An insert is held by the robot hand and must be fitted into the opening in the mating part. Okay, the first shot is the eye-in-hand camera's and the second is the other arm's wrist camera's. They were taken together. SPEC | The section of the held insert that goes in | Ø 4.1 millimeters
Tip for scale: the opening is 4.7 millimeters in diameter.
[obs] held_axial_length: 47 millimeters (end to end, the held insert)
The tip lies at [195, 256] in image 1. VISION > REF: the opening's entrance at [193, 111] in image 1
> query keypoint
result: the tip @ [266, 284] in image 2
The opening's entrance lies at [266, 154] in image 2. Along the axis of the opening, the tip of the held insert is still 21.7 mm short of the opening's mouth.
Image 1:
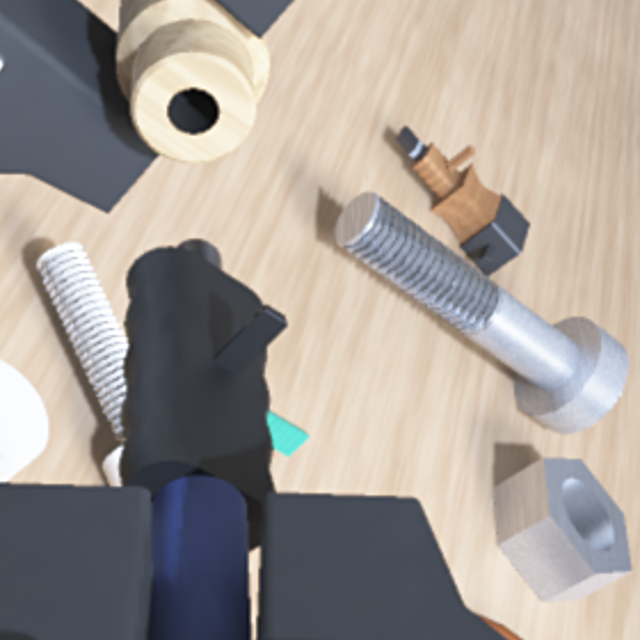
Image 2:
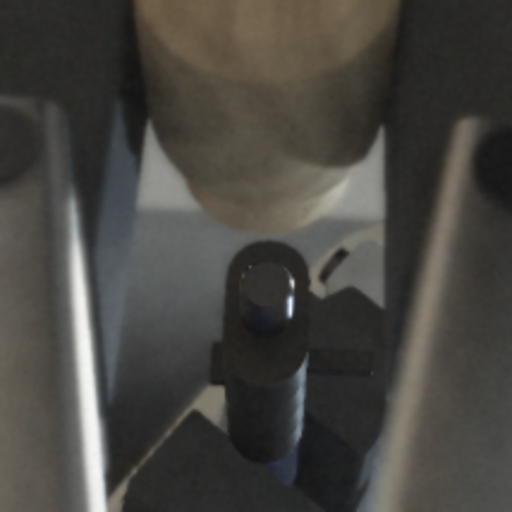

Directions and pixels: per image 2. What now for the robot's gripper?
It's lined up and straight, so guide it straight in.
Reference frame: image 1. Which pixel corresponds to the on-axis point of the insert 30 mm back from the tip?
[199, 535]
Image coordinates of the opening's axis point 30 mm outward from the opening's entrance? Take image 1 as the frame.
[196, 323]
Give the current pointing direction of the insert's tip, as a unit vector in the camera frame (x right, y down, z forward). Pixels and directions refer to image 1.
[-0.05, -0.68, 0.73]
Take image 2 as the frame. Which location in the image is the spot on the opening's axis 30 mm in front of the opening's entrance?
[265, 323]
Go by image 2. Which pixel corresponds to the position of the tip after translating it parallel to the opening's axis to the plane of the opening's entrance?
[267, 154]
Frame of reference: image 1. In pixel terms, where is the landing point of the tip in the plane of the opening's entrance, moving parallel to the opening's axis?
[193, 110]
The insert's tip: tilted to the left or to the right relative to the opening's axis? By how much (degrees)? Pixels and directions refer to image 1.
0°
